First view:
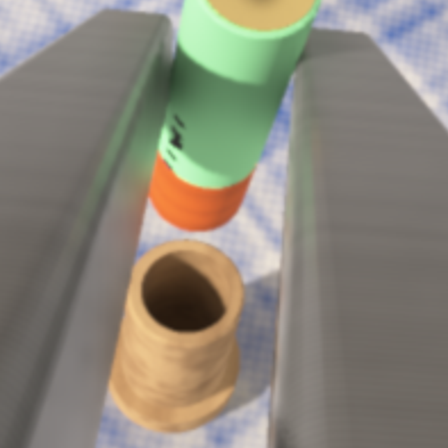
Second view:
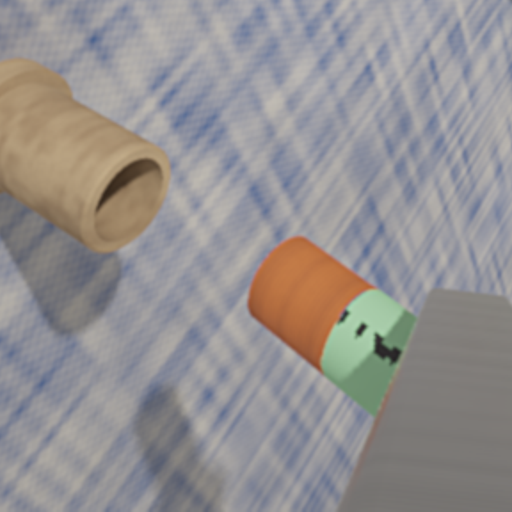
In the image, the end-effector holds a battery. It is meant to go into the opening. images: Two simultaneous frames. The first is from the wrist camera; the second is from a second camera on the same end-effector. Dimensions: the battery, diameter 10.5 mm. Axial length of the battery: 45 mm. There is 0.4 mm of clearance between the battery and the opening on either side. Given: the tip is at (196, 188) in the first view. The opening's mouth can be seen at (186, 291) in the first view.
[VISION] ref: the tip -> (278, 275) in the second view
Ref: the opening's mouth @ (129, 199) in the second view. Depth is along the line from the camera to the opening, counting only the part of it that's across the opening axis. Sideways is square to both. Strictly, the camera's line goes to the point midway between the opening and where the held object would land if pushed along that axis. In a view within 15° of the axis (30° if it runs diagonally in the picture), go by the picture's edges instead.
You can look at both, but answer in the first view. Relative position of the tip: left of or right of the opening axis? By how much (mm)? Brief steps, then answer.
Tip at (196, 188), opening at (186, 291)
Gap along the axis ≈ 25.8 mm
Pushed straight in, it lands at (180, 282)
Its miss has a component of 7.7 px left
Scale that way ≈ 8.01 px/mm
Offset = 7.7 / 8.01 = 1.0 mm
Answer: left, 1.0 mm

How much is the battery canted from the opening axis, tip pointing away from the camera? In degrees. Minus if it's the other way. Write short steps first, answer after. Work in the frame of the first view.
If it were straight, the battery would be seen about 28° from end-on
It's seen about 23° from end-on
Its rear end leans 28 - 23 = 5° toward the camera, so its tip points away from the camera
Answer: 5

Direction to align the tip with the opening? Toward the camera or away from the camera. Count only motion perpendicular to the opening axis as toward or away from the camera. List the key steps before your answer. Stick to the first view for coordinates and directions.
The first view: tip at (196, 188), opening at (186, 291)
The second view: tip at (278, 275), opening at (129, 199)
Let g be the gap along the axis, d the offset away from the first view's camera, and s the offset to the right in the first view
s ≈ -1.0 mm
In the first view it looks 11.1 mm out along the axis: 0.39 g + 0.92 d + 0.01 s = 11.1
In the second view it looks 20.3 mm out along the axis: 0.78 g + 0.52 d + 0.34 s = 20.3
Solving: g = 25.7 mm, d = 1.2 mm
Answer: toward

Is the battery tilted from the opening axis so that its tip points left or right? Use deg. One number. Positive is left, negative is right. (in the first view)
3

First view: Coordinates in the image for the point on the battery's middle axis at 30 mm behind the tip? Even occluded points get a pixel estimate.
(234, 60)

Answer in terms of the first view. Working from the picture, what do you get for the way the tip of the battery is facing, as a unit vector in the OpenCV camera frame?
[-0.22, 0.37, 0.90]

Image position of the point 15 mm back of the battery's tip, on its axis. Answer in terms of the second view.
(368, 344)

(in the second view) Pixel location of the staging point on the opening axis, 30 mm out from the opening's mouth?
(297, 302)

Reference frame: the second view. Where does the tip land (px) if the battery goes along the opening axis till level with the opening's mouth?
(137, 190)

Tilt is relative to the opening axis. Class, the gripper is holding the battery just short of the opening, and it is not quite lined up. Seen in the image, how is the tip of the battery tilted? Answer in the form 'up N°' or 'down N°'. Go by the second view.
up 5°

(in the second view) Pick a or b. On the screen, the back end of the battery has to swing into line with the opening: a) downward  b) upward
b
